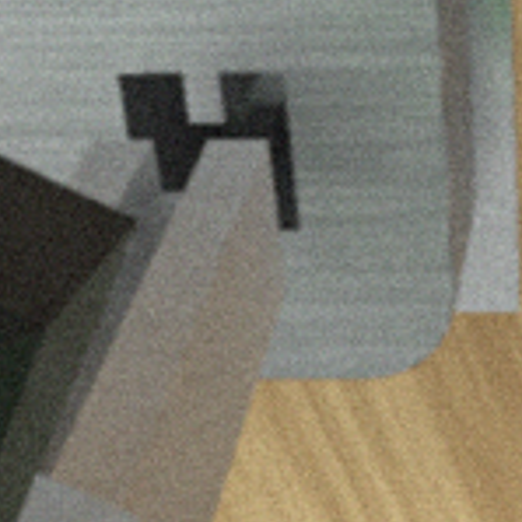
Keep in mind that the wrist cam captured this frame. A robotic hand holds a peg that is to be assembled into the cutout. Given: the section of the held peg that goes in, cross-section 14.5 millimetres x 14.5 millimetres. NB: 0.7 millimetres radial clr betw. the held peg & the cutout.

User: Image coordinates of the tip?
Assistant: (194, 214)
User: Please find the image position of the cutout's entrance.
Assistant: (211, 153)
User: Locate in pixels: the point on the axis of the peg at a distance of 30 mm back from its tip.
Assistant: (103, 419)
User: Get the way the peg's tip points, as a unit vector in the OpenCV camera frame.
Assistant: [0.03, -0.61, 0.80]
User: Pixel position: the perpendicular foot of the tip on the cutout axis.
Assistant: (164, 218)
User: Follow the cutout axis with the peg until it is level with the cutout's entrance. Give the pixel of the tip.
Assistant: (238, 149)
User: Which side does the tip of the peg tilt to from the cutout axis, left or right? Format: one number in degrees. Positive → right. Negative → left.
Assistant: 0
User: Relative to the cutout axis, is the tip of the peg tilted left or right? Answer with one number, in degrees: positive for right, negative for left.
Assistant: 0
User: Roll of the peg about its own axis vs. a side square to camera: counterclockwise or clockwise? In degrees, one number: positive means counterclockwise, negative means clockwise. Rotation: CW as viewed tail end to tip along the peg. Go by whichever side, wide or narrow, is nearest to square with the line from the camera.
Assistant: +29
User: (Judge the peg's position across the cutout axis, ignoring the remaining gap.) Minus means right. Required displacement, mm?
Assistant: 2.7 mm
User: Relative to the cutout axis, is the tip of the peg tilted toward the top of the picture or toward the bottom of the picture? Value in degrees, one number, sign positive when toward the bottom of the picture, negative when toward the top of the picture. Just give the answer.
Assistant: -8
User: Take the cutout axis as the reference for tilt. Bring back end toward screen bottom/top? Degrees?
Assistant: Toward screen top, 8°
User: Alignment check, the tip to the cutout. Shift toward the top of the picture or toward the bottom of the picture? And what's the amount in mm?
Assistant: Down, 0.4 mm
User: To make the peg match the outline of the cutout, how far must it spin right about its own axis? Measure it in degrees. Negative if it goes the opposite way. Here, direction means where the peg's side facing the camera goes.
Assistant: -1
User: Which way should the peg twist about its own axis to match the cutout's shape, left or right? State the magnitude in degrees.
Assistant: Left, 1°
